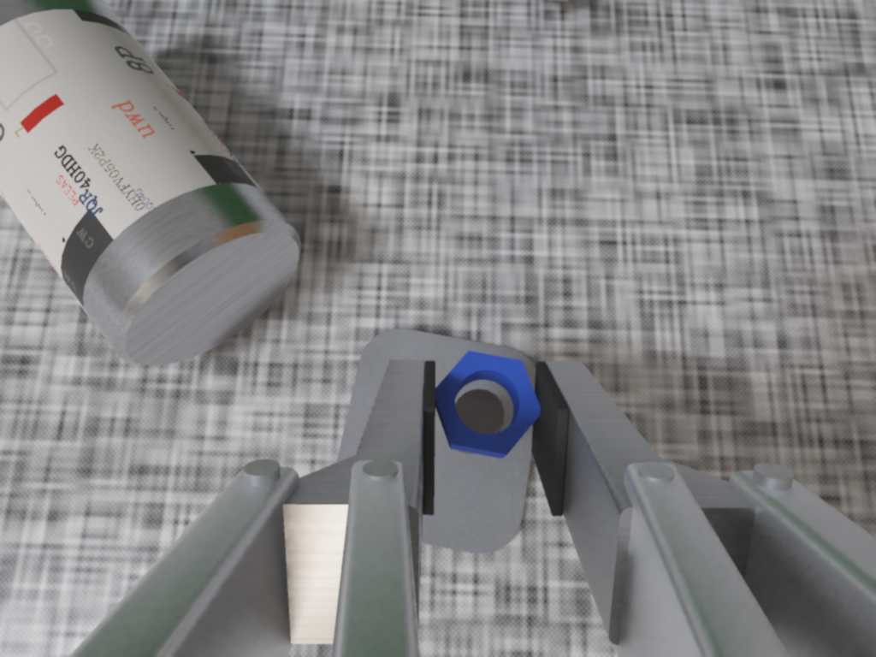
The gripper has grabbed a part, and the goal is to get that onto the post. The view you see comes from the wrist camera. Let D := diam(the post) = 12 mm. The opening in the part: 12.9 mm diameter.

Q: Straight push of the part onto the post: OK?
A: Yes. It's lined up and straight, so push it straight on.
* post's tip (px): [479, 413]
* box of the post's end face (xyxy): [453, 388, 504, 439]
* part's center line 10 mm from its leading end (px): [487, 401]
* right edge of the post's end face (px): [504, 413]
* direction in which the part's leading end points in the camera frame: [-0.01, 0.27, 0.96]
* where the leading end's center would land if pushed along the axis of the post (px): [480, 414]
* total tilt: 0°
